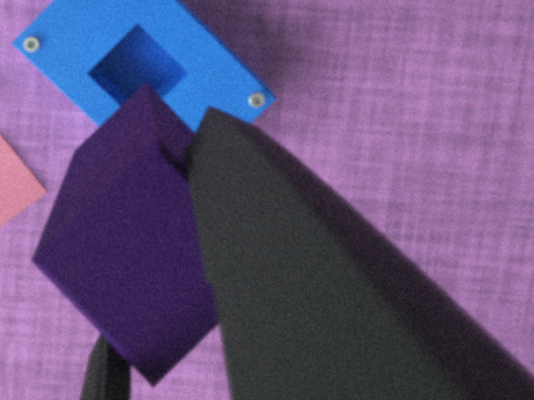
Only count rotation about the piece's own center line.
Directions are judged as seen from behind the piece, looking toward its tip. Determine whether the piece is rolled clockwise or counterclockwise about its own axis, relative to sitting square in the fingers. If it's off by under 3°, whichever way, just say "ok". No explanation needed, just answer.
Clockwise

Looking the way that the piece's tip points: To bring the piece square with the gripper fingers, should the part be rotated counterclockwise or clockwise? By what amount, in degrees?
Counterclockwise, 22°
